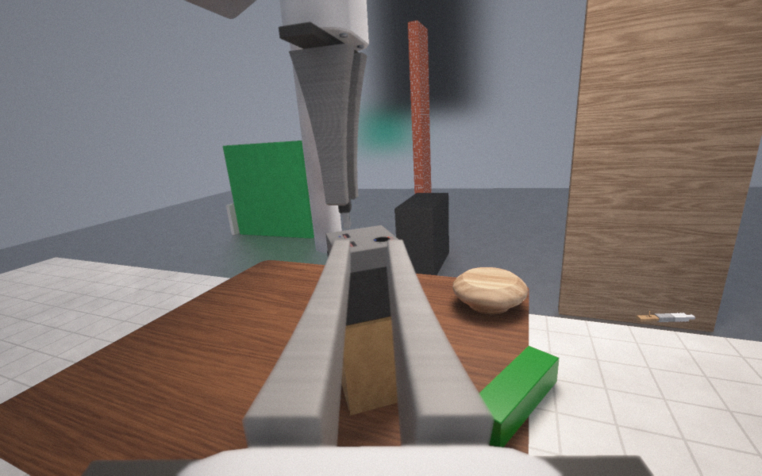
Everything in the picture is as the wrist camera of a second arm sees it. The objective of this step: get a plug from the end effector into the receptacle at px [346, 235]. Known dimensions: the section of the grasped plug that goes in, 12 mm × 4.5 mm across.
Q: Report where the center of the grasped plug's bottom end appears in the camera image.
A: [347, 226]
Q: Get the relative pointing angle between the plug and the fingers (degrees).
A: 3
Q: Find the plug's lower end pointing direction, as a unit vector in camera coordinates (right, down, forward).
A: [0.10, 0.95, 0.31]
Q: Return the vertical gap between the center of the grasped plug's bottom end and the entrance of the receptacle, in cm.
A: 1.14
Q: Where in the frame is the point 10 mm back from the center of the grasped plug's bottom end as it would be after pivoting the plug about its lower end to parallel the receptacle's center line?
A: [346, 213]
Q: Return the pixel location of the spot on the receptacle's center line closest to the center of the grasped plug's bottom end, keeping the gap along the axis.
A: [344, 222]
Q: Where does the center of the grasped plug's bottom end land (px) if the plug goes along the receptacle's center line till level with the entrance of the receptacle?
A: [348, 240]
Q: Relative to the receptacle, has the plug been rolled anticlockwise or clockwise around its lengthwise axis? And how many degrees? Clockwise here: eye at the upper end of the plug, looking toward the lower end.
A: Hard to tell from this view: probably between 27° clockwise and 3° anticlockwise. I'd look again from closer, or from another side.
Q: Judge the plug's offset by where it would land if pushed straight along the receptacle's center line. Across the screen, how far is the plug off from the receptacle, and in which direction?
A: 1.6 mm to the right
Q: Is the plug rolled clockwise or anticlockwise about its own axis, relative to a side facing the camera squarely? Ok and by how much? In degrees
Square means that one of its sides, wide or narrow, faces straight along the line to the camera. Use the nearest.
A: Hard to tell from this view: probably between 12° clockwise and 18° anticlockwise. I'd look again from closer, or from another side.
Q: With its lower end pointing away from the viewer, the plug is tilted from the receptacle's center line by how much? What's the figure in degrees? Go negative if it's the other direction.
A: 1
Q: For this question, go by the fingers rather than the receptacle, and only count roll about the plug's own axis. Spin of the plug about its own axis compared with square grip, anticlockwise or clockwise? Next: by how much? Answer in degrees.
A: Can't tell exactly from this view: somewhere between 7° clockwise and 22° anticlockwise. I'd look again from closer, or from another side.
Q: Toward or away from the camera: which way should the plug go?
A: Away from the camera
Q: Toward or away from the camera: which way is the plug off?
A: Toward the camera
